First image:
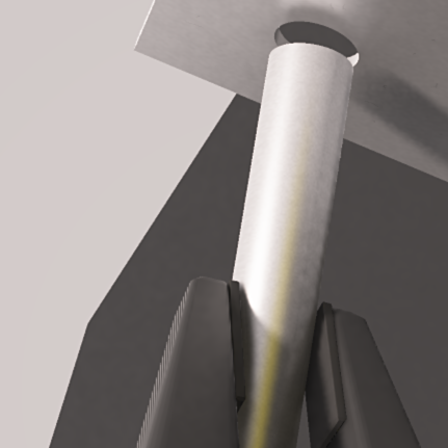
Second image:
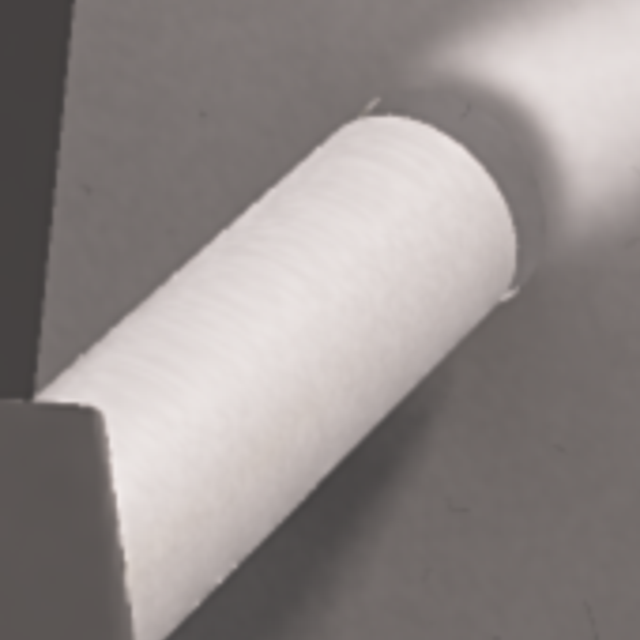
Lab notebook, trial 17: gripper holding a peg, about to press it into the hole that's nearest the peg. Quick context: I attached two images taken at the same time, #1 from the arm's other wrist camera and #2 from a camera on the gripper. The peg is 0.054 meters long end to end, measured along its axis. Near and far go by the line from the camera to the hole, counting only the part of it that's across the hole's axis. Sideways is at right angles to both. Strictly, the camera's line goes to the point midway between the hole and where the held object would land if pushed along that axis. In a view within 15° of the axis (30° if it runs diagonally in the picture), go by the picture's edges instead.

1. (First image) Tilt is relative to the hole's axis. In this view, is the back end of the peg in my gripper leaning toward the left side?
No
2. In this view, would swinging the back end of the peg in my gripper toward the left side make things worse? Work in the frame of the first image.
No
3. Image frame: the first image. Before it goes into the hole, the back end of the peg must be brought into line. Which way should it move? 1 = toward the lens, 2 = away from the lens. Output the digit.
1
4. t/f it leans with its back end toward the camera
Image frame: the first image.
false
